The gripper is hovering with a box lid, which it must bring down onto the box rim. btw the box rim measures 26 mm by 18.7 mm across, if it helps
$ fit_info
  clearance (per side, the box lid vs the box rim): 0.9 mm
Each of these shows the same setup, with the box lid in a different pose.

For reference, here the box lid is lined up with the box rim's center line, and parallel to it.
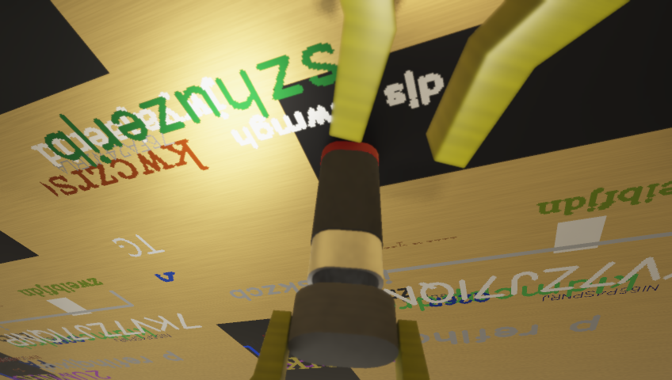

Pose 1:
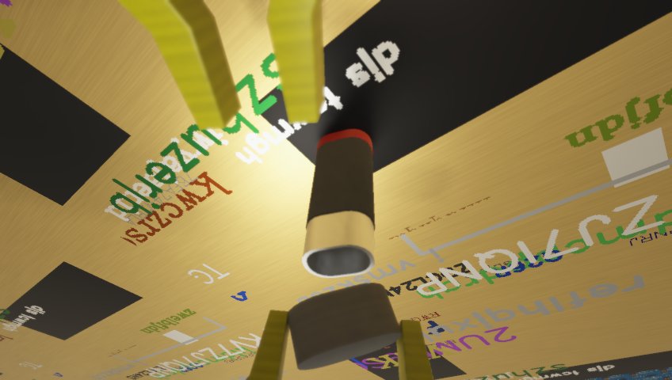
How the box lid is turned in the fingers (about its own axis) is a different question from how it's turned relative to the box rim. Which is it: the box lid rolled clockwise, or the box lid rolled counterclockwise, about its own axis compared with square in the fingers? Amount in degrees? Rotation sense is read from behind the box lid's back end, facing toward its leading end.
2° clockwise
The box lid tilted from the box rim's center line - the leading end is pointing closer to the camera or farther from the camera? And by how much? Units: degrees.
11° closer
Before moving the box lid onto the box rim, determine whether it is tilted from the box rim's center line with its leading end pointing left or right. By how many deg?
19° left
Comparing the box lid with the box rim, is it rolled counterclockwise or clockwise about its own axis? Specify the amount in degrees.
20° clockwise
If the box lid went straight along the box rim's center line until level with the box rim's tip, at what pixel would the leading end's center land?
[338, 261]

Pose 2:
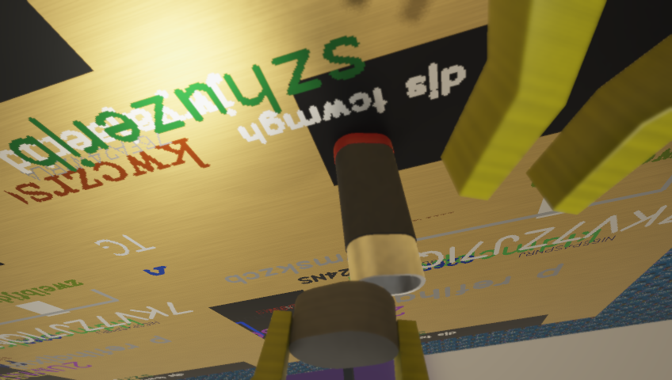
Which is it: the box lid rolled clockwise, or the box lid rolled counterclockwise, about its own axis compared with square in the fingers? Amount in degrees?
30° counterclockwise
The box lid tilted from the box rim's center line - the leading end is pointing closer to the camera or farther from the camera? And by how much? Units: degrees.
9° farther
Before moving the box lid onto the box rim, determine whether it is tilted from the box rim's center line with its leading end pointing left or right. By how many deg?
7° right
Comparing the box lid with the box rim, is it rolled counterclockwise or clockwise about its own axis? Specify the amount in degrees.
33° counterclockwise
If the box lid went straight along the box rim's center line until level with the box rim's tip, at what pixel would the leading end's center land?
[342, 283]

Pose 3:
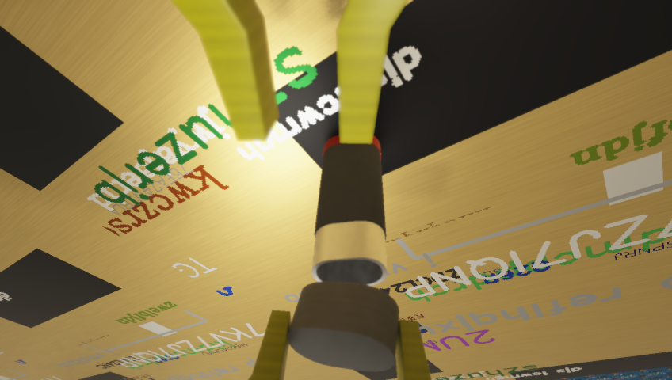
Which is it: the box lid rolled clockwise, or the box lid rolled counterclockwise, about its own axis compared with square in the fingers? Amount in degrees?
16° counterclockwise
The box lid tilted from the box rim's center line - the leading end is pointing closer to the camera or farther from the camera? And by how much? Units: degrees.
3° farther
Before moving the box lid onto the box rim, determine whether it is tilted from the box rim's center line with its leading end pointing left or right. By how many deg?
10° right
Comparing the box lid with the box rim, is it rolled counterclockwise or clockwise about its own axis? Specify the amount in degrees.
1° counterclockwise
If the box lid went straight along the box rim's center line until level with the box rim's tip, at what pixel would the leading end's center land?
[349, 274]

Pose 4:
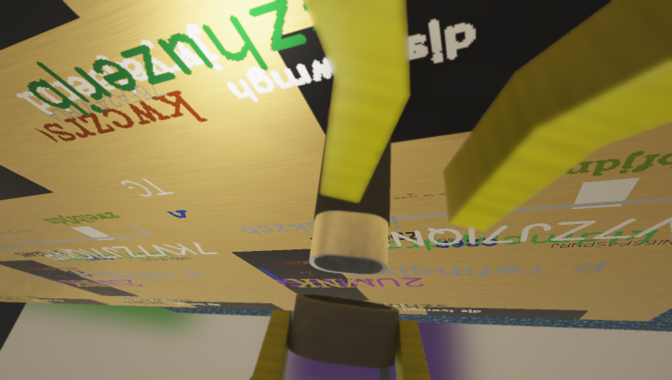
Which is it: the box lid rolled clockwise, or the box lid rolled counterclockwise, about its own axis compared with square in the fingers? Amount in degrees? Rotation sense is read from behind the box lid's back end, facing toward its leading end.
7° clockwise
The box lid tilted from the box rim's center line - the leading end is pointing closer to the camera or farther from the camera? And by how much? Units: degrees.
18° closer
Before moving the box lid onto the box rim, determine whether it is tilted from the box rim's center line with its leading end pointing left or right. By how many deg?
3° right
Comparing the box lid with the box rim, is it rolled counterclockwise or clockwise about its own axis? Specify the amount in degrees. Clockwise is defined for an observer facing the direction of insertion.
8° clockwise
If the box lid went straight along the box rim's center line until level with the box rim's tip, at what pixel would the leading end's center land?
[349, 265]

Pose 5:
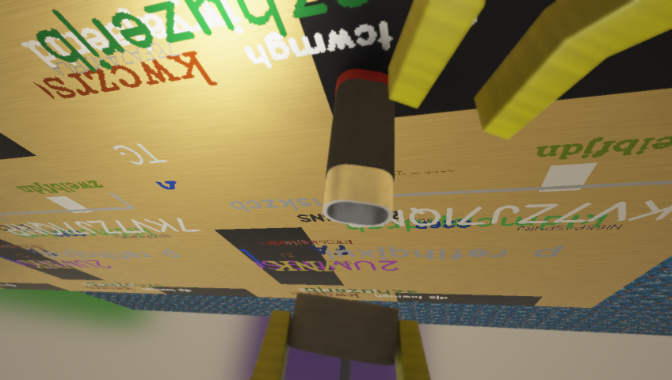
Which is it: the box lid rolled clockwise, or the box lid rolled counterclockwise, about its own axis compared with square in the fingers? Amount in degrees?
7° counterclockwise
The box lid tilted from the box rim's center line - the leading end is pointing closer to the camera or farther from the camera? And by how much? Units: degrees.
11° closer
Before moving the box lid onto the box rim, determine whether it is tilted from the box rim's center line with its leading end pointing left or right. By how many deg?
4° right
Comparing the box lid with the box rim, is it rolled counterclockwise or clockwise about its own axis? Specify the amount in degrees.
13° counterclockwise
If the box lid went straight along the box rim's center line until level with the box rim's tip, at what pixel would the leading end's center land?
[353, 211]

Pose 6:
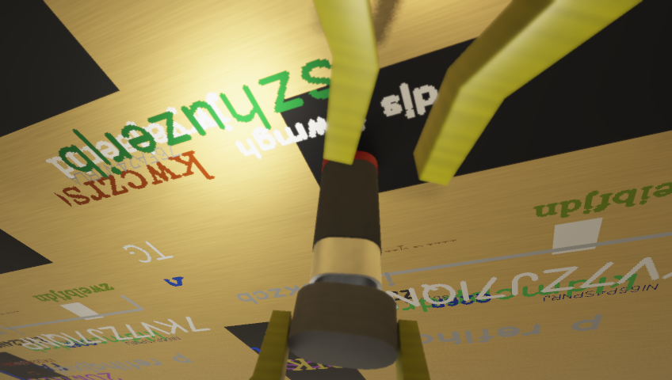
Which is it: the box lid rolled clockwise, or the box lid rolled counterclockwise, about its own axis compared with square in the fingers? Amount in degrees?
0°
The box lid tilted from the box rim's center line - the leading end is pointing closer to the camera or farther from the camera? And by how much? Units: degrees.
0°
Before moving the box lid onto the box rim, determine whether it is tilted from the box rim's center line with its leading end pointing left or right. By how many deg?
3° right
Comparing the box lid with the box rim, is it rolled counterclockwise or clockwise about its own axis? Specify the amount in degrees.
1° clockwise
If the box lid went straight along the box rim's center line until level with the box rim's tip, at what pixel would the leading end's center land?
[346, 277]

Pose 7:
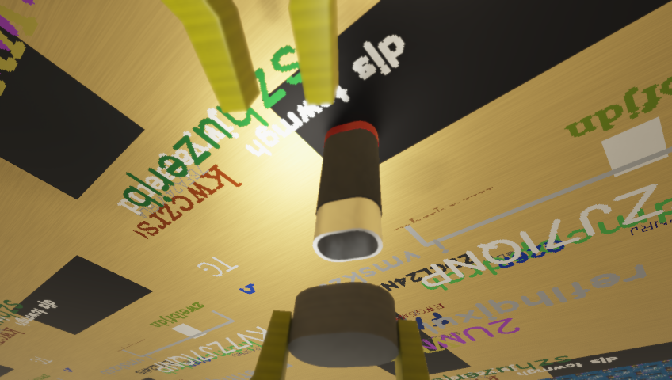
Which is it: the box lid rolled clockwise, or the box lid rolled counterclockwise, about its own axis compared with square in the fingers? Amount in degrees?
21° counterclockwise
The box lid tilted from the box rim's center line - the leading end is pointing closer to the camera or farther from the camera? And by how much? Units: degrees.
0°
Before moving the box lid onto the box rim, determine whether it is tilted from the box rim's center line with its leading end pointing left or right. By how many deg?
0°
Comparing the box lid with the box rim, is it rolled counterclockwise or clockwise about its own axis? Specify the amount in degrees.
0°
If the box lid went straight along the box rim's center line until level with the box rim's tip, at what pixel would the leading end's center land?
[346, 246]
